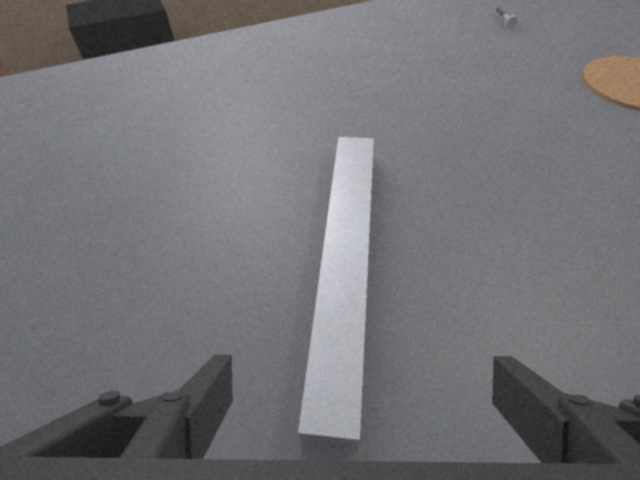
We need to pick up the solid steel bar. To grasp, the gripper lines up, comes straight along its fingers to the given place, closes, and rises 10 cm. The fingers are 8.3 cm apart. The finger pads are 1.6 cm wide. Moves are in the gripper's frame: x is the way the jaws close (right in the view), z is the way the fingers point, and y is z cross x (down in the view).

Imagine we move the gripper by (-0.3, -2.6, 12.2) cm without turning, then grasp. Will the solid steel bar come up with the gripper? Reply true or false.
false
